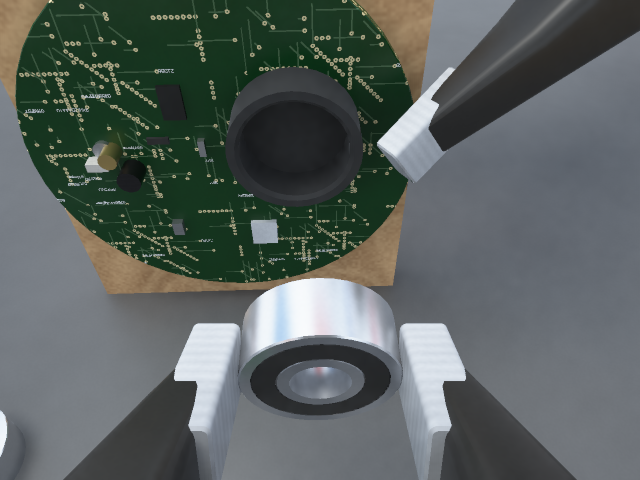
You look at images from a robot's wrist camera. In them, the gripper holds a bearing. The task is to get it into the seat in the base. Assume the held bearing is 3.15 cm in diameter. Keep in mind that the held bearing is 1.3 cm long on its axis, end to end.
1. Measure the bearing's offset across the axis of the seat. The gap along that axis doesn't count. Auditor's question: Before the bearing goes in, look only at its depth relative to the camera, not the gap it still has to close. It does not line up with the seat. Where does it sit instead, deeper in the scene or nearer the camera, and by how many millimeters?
Deeper in the scene, 3.7 mm
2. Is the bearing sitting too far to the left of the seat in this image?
No
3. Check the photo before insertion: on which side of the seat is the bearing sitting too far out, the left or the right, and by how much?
The right, 5.4 mm
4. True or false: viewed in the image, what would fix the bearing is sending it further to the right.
False
